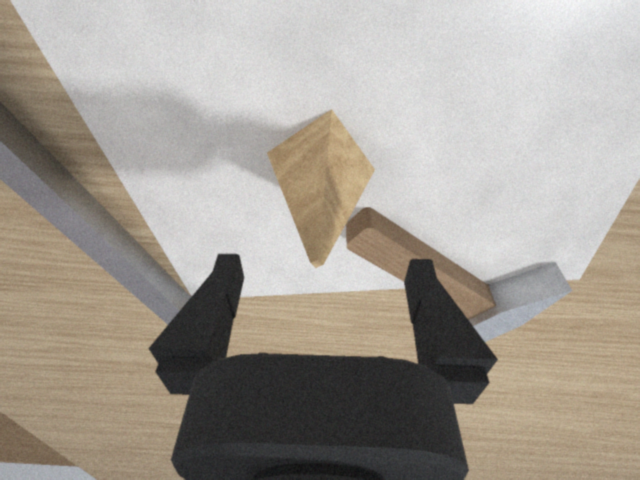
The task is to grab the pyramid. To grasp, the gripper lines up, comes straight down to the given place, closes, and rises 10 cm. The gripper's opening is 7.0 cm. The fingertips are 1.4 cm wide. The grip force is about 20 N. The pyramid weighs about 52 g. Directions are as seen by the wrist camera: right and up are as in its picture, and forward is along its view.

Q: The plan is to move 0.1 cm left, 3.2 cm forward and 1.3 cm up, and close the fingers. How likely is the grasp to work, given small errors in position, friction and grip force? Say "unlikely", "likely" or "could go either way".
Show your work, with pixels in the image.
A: Open fingertips: [254, 236] and [390, 240]
Their height above the table: 7.2 cm
Way in: clear.
The fingers overlap it by 1.8 cm from their tips.
Width at the pads: 1.8 cm
Once gripped, the pads press on it about 20° from head-on.
Weight: about 52 g
Center of mass: [320, 183], 0.0 cm horizontally from the middle of where it's gripped
The pads can hold that.
Answer: likely
